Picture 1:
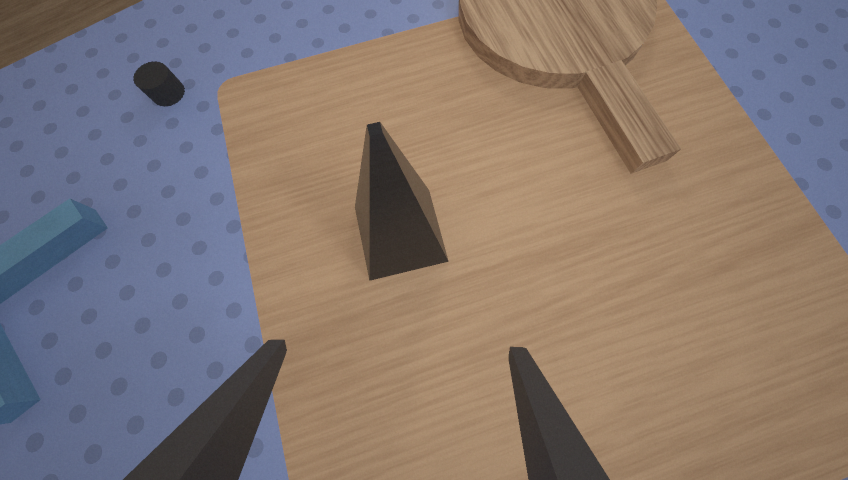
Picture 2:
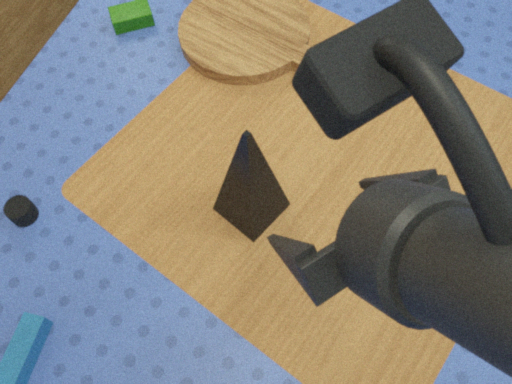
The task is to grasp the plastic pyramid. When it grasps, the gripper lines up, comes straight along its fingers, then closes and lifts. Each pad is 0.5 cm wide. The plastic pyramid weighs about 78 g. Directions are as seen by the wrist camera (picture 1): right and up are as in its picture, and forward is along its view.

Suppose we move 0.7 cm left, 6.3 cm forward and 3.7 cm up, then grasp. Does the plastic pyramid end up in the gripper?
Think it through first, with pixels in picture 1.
Open fingertips: [322, 227] and [463, 230]
Their height above the table: 4.6 cm
Way in: clear.
The fingers overlap it by 0.6 cm from their tips.
They only catch its edge, so the first finger pushes it aside.
Answer: No

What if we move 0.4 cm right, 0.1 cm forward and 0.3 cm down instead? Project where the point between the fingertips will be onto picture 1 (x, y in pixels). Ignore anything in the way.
[410, 356]

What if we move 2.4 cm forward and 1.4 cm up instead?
[401, 289]

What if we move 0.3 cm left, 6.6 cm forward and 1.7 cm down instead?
[400, 342]

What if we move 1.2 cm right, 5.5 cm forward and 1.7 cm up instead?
[433, 273]
